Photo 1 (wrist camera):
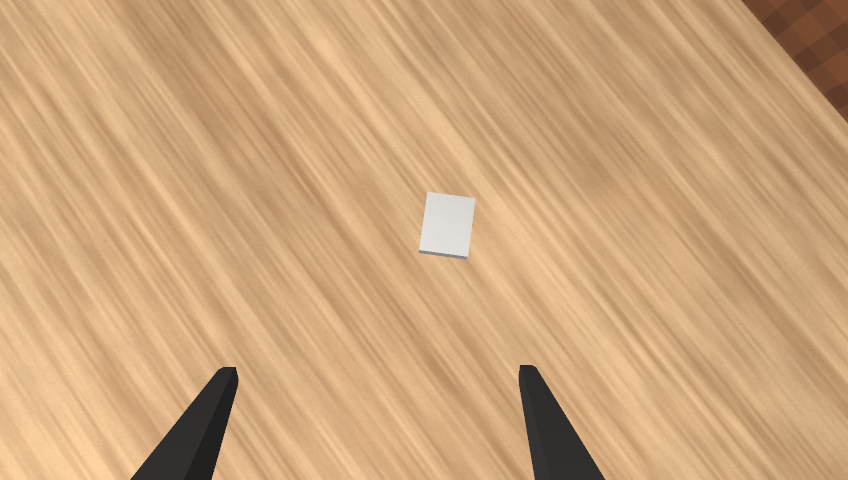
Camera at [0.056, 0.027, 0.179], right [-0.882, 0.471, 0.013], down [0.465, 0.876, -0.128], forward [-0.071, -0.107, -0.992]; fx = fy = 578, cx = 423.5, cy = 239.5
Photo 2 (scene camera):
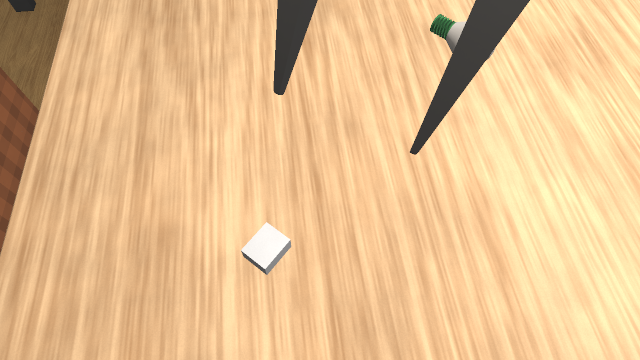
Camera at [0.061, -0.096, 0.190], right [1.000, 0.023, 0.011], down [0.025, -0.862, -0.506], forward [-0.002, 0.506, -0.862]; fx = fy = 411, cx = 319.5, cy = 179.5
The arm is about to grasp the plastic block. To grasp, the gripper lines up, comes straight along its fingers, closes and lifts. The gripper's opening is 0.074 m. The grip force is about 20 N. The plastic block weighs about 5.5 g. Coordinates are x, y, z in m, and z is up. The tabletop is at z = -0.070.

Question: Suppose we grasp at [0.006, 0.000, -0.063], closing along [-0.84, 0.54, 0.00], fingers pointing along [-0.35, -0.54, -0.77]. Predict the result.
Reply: It's held firmly, and lifts cleanly.
